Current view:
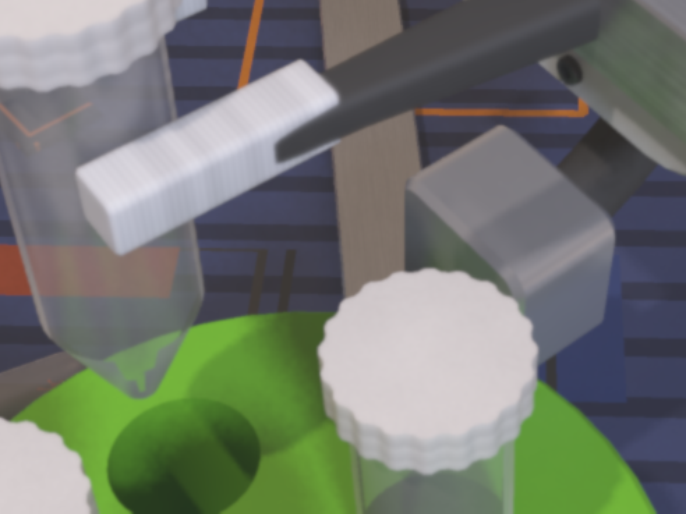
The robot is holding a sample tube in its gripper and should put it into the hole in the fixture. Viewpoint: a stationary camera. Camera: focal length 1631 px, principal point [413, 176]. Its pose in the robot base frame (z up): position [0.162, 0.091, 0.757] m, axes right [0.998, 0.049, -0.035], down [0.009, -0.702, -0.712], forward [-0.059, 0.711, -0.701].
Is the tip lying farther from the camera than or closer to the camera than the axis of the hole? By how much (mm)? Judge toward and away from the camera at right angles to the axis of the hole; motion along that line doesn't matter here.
Closer, 1.1 mm
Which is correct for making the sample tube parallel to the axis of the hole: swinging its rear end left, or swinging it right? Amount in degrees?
Left, 1°
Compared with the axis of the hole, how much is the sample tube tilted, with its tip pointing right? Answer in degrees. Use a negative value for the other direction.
-1
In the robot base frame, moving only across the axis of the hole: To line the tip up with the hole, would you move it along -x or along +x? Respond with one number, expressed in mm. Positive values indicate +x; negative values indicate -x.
3.5
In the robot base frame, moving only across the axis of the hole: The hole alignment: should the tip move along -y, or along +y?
+y
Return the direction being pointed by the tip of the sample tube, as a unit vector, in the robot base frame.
[-0.03, 0.04, -1.00]
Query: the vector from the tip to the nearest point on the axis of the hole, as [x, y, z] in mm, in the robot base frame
[3.5, 2.4, 0.0]
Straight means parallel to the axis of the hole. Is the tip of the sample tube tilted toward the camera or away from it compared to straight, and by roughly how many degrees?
Away from the camera, 2°
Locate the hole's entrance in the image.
[183, 459]
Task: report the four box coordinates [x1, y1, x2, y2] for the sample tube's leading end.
[121, 367, 159, 399]
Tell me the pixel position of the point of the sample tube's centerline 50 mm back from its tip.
[93, 169]
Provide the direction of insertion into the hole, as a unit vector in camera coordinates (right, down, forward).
[0.04, 0.71, 0.70]
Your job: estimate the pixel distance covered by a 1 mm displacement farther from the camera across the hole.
4.7
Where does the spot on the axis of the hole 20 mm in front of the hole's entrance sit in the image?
[167, 387]
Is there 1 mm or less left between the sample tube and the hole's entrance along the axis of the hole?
No
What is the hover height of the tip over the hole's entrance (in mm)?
23.9 mm
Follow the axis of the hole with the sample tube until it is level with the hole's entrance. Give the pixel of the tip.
[161, 470]
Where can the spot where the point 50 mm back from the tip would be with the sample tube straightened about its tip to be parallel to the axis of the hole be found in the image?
[85, 160]
